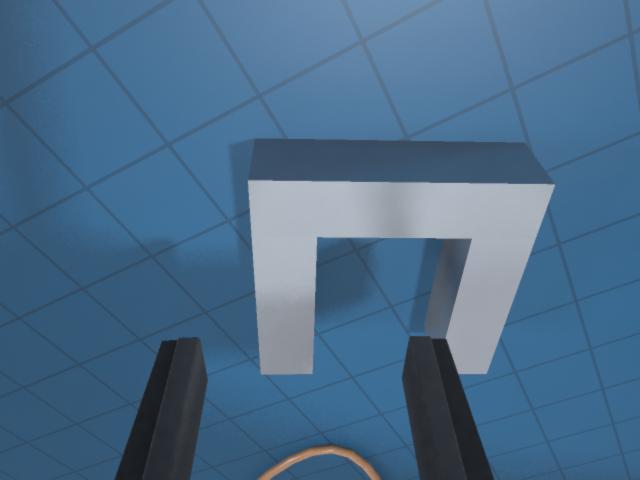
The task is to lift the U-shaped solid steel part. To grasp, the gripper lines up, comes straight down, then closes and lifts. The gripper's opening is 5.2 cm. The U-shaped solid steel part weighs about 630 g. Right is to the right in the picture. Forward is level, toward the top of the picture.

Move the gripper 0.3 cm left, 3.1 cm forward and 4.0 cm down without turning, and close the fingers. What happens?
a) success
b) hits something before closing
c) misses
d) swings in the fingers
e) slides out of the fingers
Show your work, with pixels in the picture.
Open fingertips: [200, 175] and [384, 175]
Their height above the table: 0.8 cm
Way in: a finger hits the U-shaped solid steel part at [395, 182].
Answer: b

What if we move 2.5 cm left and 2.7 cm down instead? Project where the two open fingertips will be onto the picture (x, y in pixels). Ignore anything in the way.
[134, 287] and [307, 287]
